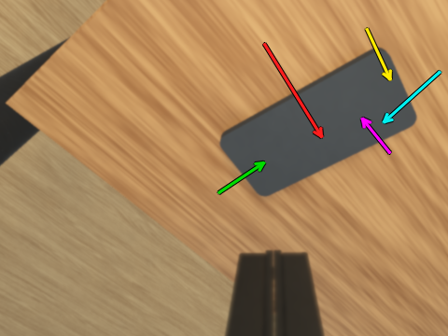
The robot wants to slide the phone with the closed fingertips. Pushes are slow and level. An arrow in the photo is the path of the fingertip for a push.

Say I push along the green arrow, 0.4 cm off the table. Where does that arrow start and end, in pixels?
From (219, 192) to (263, 162)

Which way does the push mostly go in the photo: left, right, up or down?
right

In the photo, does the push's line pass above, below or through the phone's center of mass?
Through it

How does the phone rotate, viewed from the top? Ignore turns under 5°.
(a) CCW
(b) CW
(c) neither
c
